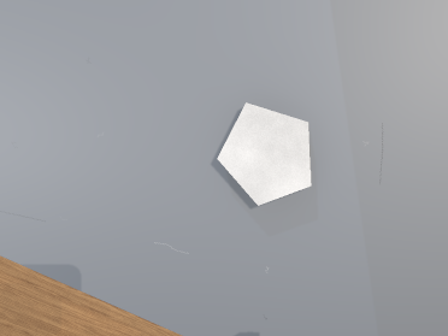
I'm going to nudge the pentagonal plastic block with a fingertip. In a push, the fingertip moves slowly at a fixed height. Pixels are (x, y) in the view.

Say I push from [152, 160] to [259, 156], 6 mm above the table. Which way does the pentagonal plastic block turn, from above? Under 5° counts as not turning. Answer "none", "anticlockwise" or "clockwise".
none
